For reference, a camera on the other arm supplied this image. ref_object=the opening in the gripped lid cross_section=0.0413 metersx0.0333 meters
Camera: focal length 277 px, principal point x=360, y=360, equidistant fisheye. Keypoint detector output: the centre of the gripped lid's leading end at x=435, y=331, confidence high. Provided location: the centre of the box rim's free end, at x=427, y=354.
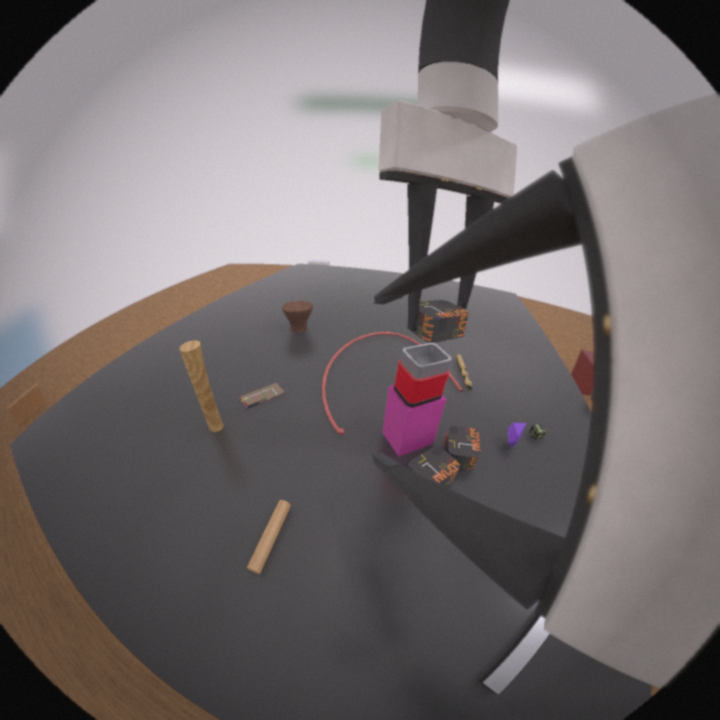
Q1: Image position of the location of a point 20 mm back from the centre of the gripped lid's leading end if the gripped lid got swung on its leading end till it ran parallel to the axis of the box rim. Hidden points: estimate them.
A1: x=440, y=310
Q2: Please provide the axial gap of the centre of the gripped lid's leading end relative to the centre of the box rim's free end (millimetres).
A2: 25.0 mm
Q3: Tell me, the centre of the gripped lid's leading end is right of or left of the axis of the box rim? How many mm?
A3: Right, 2.6 mm
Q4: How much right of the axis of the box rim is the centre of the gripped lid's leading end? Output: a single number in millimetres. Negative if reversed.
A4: 2.6
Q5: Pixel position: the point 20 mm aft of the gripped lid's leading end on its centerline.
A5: x=439, y=309
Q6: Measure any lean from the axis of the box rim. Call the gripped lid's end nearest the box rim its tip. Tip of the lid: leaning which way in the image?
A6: Right
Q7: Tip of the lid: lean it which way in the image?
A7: Left
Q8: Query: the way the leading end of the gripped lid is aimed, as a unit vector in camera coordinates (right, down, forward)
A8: [-0.04, 0.86, 0.52]
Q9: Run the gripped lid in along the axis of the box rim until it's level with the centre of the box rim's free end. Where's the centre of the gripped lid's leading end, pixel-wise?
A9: x=430, y=354
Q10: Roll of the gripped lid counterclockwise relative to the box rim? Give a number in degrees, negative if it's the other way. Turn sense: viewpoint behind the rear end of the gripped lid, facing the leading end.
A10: 2
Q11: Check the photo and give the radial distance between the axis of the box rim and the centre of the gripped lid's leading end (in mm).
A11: 2.6 mm
